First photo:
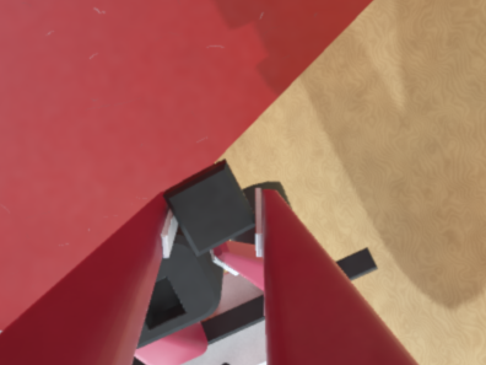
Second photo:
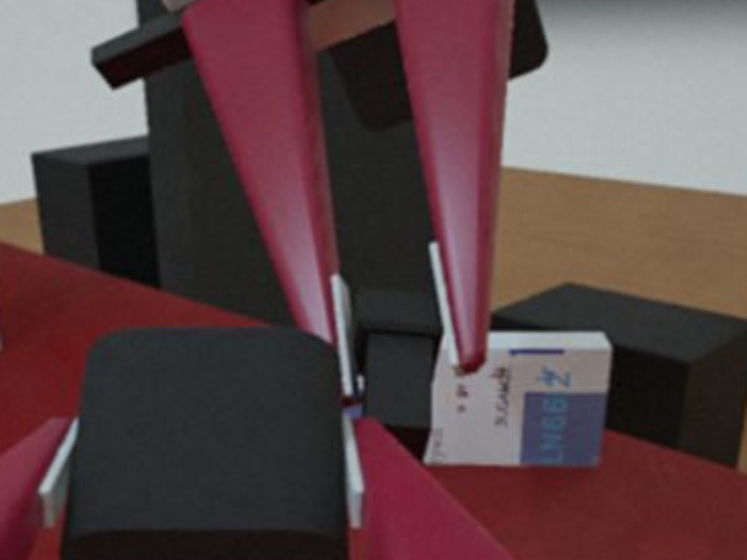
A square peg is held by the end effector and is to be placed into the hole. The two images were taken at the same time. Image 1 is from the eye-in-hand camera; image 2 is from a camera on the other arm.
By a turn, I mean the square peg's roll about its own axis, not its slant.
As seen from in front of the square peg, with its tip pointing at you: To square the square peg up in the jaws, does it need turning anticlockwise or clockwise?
Anticlockwise
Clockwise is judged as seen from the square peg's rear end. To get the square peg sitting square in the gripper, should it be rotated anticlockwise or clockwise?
Clockwise
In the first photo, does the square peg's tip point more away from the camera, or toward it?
Away
